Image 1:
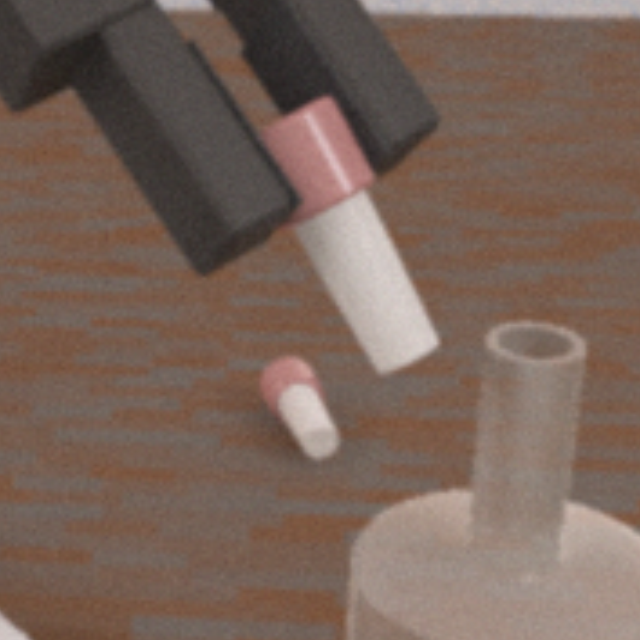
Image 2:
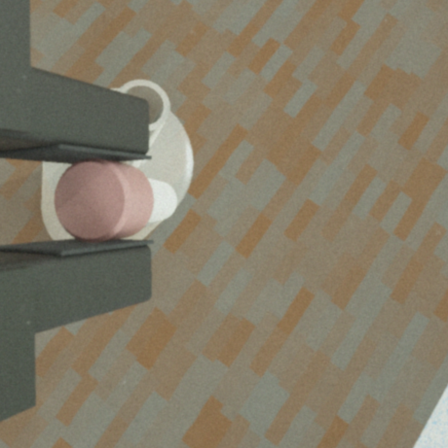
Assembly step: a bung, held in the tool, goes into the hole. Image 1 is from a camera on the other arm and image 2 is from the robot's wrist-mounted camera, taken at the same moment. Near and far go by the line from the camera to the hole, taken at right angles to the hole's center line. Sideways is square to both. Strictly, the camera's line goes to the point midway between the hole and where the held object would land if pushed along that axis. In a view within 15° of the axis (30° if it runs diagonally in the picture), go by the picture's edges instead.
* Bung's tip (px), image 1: [408, 357]
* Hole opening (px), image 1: [535, 342]
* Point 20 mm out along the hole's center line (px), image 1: [546, 244]
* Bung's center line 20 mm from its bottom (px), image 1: [354, 257]
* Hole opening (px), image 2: [142, 105]
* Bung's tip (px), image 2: [157, 200]
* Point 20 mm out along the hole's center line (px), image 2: [155, 75]
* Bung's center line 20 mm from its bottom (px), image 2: [133, 200]
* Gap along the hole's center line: 0.71 cm
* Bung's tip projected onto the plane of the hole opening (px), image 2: [152, 206]
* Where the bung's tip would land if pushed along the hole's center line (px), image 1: [405, 393]
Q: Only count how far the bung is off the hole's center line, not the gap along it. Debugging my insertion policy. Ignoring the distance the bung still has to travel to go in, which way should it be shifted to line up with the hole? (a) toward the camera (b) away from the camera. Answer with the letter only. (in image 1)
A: b
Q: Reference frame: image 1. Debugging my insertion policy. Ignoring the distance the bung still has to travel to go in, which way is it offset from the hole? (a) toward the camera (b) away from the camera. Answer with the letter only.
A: a
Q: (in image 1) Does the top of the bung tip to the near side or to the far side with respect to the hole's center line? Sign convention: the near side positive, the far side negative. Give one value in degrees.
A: -14
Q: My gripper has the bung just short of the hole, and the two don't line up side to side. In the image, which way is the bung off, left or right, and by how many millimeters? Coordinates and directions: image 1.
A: Left, 22.4 mm
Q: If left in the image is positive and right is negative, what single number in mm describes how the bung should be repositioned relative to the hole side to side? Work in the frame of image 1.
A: -22.4 mm
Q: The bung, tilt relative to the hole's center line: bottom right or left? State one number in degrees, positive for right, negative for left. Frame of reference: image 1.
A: 32
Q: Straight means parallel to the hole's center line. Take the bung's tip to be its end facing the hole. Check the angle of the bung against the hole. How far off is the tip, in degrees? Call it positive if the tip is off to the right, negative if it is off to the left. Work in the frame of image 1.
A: +32°
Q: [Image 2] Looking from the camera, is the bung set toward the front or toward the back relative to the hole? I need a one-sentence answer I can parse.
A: It is set toward the front.
